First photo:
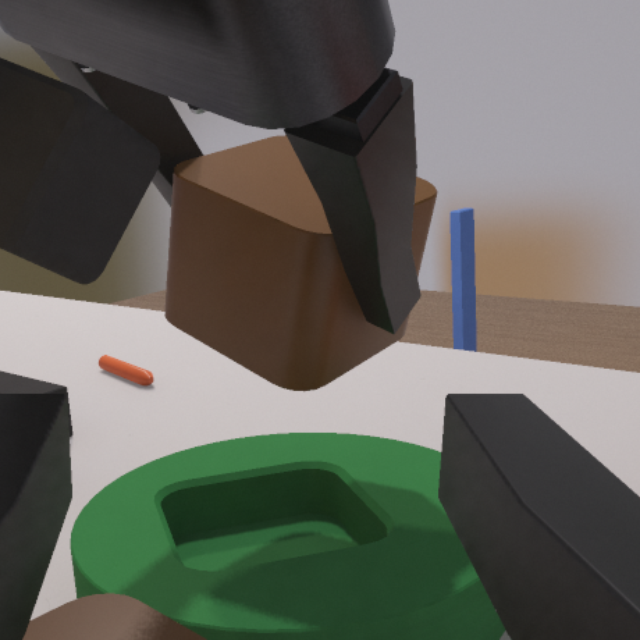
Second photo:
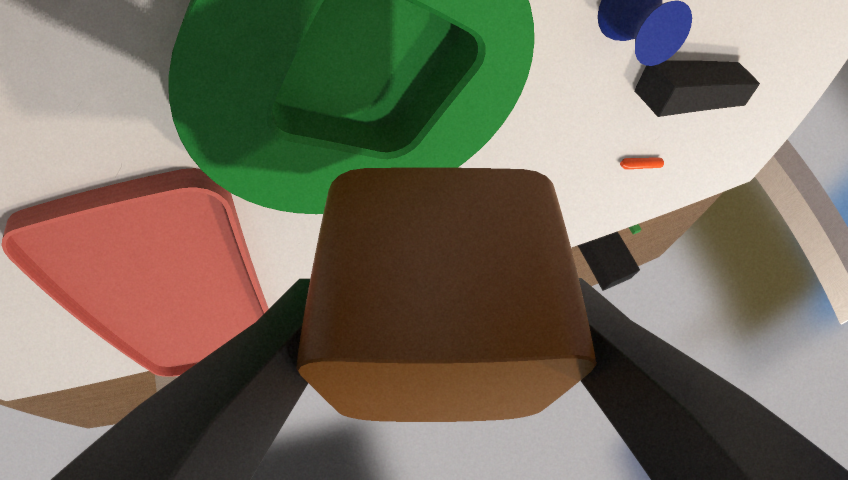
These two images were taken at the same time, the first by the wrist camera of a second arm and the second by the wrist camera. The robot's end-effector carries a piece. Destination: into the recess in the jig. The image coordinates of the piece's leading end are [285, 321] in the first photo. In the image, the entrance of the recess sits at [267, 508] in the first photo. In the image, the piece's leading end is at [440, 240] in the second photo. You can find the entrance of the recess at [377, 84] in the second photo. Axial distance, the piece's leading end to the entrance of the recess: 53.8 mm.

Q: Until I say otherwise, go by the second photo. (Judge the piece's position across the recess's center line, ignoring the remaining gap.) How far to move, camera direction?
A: 19 mm toward the camera.
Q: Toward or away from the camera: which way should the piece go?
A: Toward the camera
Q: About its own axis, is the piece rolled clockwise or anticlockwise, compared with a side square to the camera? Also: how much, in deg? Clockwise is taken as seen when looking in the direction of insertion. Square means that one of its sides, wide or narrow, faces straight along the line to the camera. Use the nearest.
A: 3° clockwise
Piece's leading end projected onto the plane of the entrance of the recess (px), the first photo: [296, 485]
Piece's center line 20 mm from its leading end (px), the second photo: [442, 301]
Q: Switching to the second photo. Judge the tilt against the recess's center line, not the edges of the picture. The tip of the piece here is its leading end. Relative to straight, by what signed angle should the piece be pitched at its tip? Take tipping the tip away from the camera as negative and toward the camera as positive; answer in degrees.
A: +12°
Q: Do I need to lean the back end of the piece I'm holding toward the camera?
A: No.
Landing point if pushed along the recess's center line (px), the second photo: [389, 121]
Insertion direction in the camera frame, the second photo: [-0.33, -0.82, 0.46]
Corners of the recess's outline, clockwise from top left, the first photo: [155, 487], [327, 459], [400, 534], [187, 573]
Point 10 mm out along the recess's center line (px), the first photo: [264, 477]
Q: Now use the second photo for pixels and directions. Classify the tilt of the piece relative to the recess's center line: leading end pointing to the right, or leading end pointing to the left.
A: Right
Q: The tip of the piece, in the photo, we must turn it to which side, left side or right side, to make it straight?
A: left
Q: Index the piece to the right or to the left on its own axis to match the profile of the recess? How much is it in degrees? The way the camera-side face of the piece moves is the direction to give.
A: 35° right
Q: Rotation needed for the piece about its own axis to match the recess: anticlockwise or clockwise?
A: Clockwise
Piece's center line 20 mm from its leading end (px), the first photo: [294, 263]
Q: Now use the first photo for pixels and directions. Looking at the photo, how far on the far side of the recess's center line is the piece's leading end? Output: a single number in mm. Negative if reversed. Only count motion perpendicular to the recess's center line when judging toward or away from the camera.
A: 16
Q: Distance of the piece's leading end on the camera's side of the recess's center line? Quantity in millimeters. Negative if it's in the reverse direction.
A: -16
